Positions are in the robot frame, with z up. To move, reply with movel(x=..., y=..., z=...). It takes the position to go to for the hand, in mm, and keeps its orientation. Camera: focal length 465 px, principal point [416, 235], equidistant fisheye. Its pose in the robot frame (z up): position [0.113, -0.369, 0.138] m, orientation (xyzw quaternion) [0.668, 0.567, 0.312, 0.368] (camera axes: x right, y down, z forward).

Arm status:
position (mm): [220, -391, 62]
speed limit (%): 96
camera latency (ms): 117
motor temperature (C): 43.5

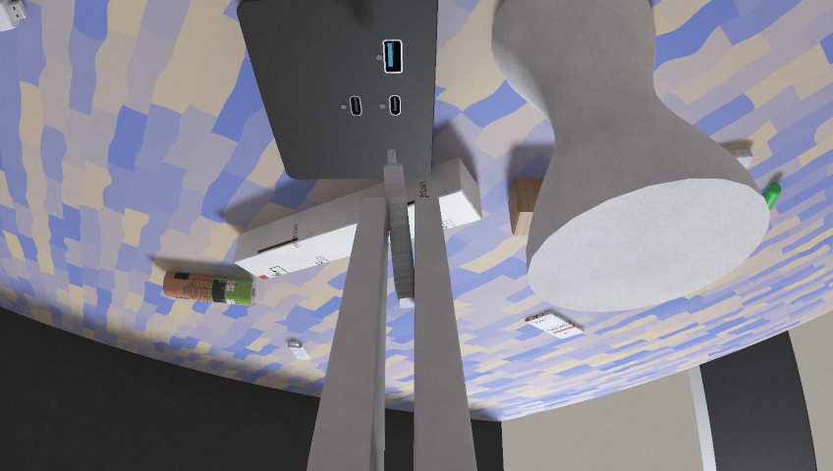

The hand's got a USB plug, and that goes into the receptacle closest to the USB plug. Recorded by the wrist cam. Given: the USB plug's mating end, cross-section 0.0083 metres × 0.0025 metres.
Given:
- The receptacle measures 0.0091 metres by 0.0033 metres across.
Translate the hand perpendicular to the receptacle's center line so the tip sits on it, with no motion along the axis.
movel(x=223, y=-391, z=62)
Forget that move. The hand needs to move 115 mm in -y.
movel(x=220, y=-506, z=62)
